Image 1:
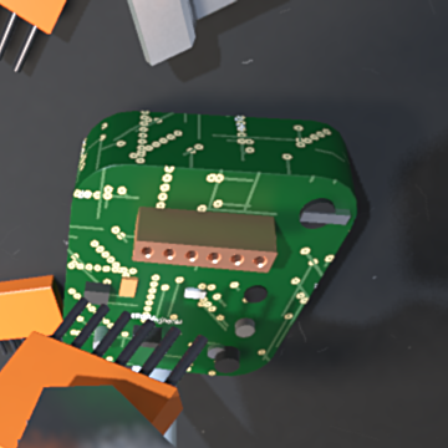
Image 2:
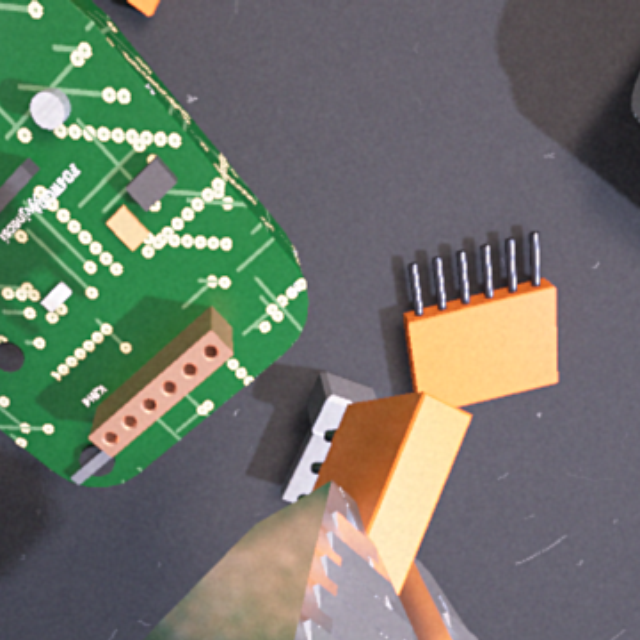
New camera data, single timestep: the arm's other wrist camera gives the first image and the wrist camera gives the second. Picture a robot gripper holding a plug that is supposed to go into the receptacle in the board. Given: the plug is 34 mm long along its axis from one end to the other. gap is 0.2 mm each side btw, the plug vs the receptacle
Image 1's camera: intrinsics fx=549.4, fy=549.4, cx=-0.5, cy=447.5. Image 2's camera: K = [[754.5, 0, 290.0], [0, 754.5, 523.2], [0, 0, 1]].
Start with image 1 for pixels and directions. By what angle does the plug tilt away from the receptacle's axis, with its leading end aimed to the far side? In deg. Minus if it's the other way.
-9
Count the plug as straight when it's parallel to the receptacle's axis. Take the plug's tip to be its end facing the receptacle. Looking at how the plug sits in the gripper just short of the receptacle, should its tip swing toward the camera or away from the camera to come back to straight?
Its tip should swing 9° away from the camera.
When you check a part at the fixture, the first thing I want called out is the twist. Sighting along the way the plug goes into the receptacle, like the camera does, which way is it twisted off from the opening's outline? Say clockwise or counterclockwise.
counterclockwise
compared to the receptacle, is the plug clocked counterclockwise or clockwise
counterclockwise
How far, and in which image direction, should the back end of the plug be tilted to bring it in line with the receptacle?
30° to the right
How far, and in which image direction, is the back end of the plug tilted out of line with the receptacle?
30° to the left
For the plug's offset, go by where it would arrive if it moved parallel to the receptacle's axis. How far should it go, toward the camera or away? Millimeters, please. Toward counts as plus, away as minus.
-18 mm
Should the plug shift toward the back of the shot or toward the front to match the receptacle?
Toward the back
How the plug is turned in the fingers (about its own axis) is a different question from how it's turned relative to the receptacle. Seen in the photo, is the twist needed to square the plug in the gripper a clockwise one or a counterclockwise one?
It's a clockwise twist.
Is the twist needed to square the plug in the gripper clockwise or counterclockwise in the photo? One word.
clockwise
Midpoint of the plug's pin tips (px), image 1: (139, 318)
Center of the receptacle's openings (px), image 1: (202, 256)
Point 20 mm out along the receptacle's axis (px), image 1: (201, 321)
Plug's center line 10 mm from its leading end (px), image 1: (107, 360)
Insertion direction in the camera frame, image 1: [0.18, -0.86, 0.47]
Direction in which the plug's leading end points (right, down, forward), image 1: [0.60, -0.79, 0.14]
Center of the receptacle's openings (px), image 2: (159, 396)
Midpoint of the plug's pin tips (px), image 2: (296, 516)
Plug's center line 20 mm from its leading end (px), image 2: (344, 530)
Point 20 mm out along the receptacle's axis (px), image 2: (151, 452)
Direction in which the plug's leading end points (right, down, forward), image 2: [-0.28, -0.09, 0.96]
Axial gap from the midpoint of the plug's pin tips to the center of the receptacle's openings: 36 mm
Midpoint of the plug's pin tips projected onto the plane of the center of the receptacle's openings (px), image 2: (279, 405)
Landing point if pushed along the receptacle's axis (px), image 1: (149, 190)
